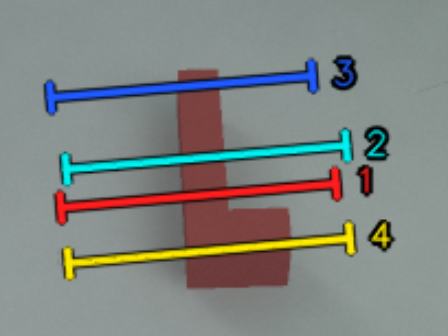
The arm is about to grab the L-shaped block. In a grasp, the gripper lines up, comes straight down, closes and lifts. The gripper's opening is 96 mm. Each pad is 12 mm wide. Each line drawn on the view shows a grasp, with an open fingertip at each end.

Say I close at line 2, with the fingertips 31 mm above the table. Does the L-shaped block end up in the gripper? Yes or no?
No
